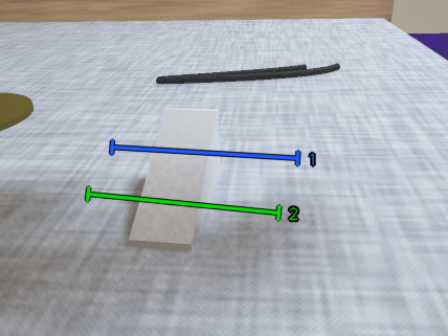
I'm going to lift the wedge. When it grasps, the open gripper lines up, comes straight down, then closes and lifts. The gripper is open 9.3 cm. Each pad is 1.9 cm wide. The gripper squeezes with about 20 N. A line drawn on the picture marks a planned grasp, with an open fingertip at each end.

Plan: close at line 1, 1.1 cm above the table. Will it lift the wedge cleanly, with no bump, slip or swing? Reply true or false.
true
